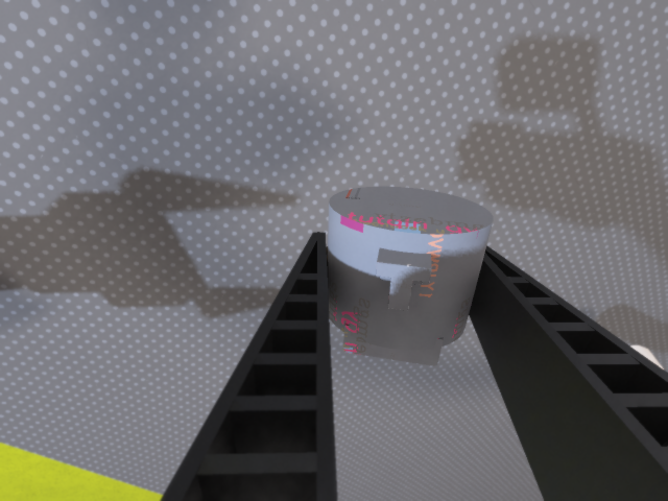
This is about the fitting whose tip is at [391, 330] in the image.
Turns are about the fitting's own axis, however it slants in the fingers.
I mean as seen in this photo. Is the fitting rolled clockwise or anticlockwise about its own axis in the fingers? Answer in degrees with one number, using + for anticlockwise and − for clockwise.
-13

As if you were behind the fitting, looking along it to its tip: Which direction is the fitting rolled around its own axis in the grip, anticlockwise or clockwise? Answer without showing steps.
clockwise

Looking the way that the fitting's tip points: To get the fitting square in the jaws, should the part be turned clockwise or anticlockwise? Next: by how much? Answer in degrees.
13 degrees anticlockwise

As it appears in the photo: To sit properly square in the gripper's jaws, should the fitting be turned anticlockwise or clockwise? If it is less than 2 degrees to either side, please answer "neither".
anticlockwise
